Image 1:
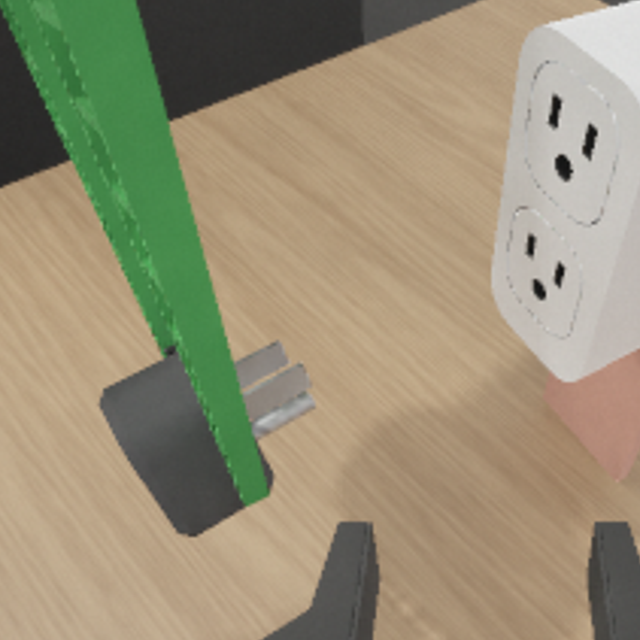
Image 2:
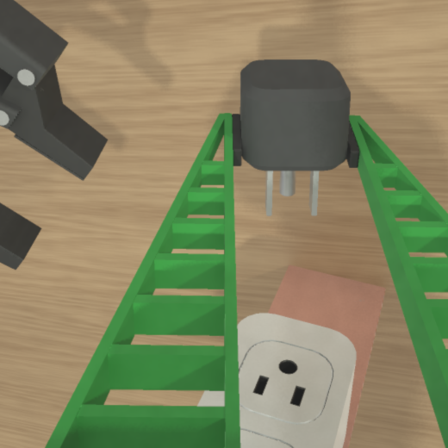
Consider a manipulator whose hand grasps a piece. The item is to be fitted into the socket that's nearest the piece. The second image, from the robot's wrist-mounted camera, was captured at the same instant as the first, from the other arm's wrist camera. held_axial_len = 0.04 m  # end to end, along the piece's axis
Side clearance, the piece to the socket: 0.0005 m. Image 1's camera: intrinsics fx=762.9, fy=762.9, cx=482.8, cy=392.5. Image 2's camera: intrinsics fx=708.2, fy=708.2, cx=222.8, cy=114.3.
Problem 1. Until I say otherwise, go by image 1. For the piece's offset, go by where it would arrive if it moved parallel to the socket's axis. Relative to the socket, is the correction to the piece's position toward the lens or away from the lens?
Away from the lens

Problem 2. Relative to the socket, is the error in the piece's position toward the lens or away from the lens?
Toward the lens

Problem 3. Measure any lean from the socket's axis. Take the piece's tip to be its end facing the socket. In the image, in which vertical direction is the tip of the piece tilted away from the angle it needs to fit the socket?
Up

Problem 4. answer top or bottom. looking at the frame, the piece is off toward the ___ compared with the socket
bottom

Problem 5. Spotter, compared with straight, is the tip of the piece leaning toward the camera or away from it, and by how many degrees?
Toward the camera, 1.9°
